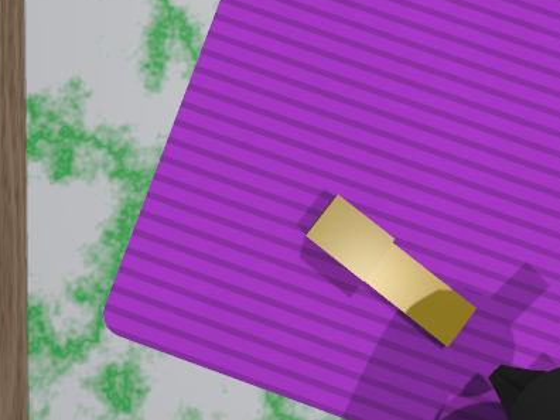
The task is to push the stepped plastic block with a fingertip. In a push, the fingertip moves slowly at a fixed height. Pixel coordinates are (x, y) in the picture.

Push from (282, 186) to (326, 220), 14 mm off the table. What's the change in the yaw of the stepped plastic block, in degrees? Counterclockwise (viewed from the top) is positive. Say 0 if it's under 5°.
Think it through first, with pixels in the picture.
In the picture, it goes mostly right.
The center of mass is at (369, 253).
The push's line passes through the center of mass.
Pushing right, through the center of mass, slides it with almost no turn.
Answer: 0
